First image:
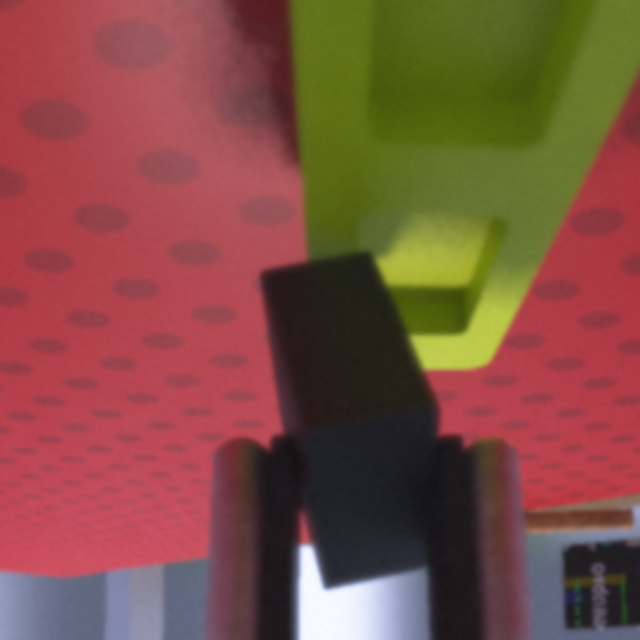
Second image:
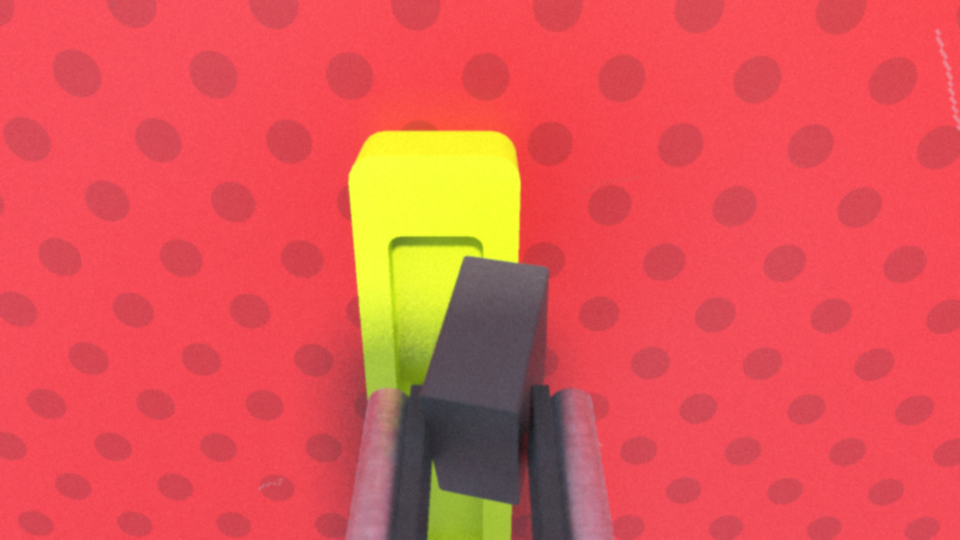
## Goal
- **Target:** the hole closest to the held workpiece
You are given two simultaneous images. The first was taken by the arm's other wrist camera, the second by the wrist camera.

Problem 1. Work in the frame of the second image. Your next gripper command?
Swing the held workpiece's tail end 12° to the right and 25° toward the viewer, pivoting on its leading end. Move the held workpiece 11 mm to the left and 5 mm away from the viewer. Then push it straight in.

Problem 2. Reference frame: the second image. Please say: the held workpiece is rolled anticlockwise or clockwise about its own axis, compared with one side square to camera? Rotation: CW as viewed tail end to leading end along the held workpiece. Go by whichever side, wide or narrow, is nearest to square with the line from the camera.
Anticlockwise

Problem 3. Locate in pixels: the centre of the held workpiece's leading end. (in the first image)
[323, 354]

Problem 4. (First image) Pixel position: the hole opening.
[421, 283]

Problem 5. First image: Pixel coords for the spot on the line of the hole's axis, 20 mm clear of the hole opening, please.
[427, 449]

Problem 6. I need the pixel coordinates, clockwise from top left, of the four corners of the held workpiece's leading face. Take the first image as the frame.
[258, 270], [373, 248], [375, 422], [283, 441]

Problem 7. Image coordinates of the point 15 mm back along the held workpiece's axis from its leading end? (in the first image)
[355, 450]

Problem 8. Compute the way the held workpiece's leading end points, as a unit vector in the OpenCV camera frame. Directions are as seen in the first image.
[-0.23, -0.81, 0.54]

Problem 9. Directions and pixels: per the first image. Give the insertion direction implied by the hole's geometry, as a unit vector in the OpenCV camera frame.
[-0.01, -0.99, 0.17]

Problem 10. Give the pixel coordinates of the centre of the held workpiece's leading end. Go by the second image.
[507, 320]

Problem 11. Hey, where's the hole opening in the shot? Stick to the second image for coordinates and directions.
[437, 322]

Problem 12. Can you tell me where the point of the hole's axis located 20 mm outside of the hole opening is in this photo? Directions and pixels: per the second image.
[430, 394]

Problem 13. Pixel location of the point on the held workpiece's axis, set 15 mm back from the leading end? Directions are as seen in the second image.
[486, 404]

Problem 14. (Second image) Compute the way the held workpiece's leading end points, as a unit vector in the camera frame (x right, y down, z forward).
[0.22, -0.76, 0.61]

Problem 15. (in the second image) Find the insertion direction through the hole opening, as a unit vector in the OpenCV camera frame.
[0.00, -0.45, 0.89]

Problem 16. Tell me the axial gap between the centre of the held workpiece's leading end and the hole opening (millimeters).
7

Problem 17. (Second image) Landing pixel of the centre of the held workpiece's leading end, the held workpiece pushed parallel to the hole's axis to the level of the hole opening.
[506, 298]

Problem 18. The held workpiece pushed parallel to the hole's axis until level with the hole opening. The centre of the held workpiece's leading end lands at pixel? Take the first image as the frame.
[323, 299]

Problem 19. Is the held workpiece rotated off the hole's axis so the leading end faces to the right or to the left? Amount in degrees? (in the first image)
14° left
